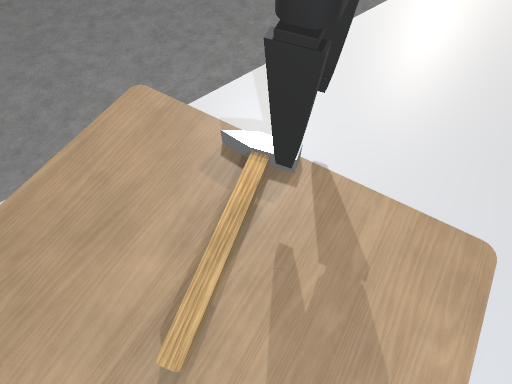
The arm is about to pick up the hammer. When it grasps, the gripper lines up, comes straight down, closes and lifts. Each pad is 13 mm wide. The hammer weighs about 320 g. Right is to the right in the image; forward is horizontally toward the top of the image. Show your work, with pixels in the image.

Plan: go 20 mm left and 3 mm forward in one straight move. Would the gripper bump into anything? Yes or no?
Path of the gripper's tip: [303, 123] to [281, 121]
Height above the table: 61 mm to 61 mm
Nothing is in the way.
Answer: No
